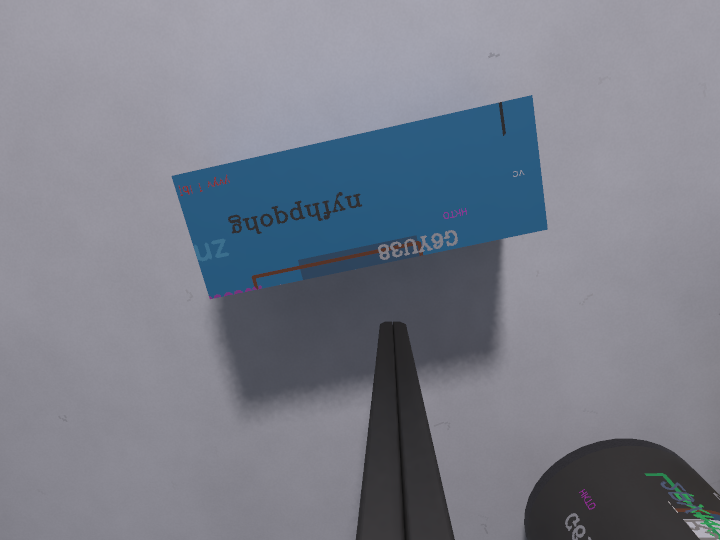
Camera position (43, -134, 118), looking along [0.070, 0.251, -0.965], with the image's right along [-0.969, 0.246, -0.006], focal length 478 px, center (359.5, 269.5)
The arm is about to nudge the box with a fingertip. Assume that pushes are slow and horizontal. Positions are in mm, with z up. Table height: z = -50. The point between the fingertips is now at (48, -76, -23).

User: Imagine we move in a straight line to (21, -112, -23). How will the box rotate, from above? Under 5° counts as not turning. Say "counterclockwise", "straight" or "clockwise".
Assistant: counterclockwise
